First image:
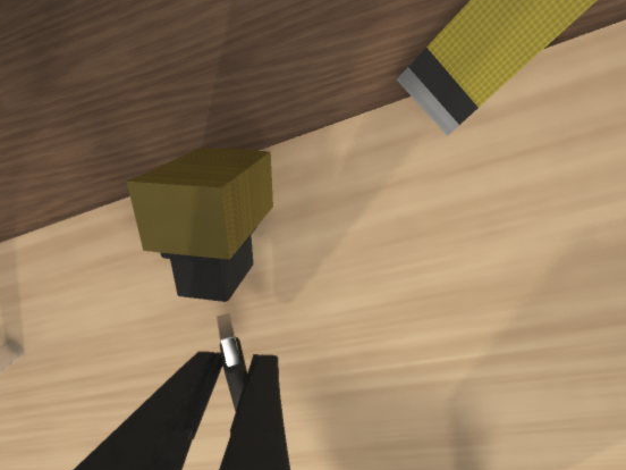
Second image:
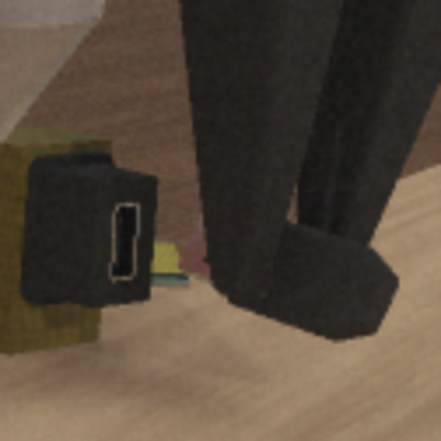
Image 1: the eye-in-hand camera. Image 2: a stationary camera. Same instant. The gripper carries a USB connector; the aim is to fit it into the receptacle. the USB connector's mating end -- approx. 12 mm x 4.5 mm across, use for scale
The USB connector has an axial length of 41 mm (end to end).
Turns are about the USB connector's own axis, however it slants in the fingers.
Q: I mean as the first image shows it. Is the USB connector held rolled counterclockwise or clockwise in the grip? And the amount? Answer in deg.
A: Counterclockwise, 22.4°
